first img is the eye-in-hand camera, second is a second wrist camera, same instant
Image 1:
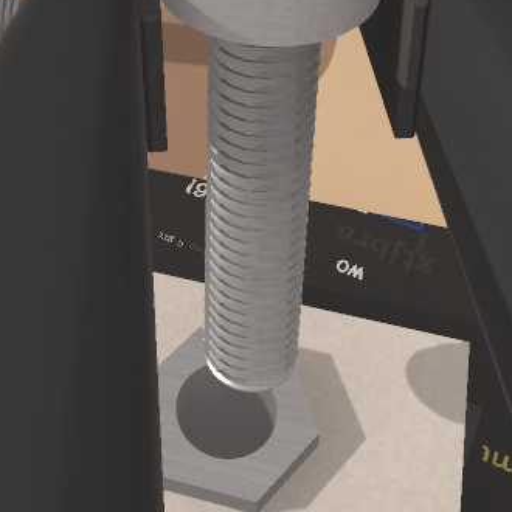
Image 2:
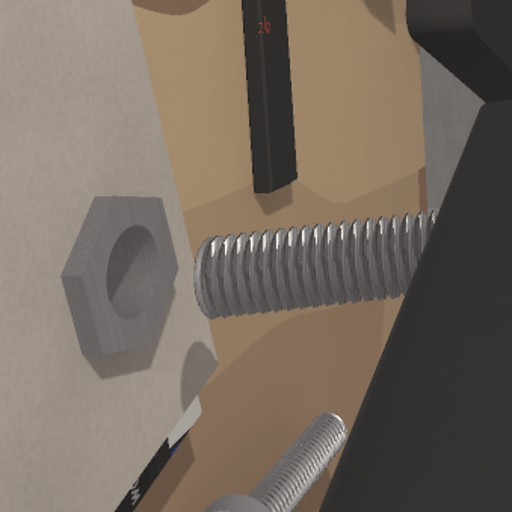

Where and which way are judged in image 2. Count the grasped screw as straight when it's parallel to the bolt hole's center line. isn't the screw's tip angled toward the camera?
yes
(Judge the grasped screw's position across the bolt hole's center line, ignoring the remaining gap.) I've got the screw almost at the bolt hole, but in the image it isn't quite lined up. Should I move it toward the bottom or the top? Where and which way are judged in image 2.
top
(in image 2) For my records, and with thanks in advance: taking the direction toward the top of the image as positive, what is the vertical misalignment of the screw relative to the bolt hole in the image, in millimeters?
-1 mm
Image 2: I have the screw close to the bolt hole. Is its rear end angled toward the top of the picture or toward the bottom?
Top
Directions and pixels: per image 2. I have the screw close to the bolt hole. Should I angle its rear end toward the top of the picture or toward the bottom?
Bottom
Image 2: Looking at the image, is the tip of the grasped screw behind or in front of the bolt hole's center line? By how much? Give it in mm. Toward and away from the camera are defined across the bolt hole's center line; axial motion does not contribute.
3 mm behind
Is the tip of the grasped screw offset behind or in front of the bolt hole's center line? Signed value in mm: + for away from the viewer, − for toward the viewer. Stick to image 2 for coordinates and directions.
3
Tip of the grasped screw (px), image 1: (250, 354)
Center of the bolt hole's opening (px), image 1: (226, 408)
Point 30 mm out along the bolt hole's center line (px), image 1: (228, 242)
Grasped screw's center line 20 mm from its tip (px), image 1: (256, 215)
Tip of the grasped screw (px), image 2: (209, 277)
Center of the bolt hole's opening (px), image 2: (133, 271)
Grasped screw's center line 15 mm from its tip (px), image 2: (327, 263)
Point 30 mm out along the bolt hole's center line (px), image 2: (363, 268)
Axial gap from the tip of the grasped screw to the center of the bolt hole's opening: 9 mm
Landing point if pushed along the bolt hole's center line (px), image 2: (145, 278)
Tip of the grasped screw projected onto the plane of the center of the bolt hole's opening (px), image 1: (248, 398)
